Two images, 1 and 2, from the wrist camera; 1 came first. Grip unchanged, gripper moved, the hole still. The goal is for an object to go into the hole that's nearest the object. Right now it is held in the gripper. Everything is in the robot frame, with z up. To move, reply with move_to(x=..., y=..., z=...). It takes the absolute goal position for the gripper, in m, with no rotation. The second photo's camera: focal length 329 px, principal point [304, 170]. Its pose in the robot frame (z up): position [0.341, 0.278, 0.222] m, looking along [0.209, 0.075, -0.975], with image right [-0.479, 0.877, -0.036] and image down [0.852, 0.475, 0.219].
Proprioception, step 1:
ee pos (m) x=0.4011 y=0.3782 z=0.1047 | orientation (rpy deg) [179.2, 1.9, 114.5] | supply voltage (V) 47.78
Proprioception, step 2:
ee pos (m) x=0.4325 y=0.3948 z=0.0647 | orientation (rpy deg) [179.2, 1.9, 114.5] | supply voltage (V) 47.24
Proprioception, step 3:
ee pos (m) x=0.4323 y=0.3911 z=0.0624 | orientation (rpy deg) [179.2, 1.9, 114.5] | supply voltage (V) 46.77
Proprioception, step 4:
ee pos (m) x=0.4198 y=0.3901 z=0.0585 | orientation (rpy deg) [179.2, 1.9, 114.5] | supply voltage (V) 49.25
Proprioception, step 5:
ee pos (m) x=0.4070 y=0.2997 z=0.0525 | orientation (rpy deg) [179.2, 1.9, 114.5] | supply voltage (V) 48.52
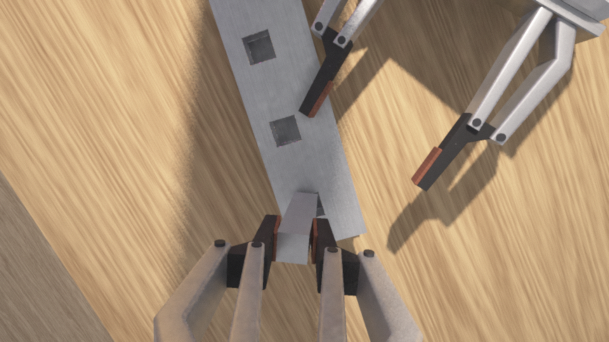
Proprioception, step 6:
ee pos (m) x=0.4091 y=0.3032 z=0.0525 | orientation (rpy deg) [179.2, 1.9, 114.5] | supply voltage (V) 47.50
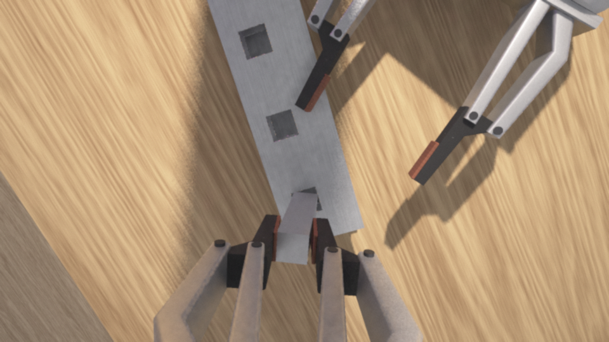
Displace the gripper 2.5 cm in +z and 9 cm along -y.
move_to(x=0.4091, y=0.2132, z=0.0775)

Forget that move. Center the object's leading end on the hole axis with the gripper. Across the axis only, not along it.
move_to(x=0.4082, y=0.3036, z=0.0525)

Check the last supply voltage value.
47.50 V
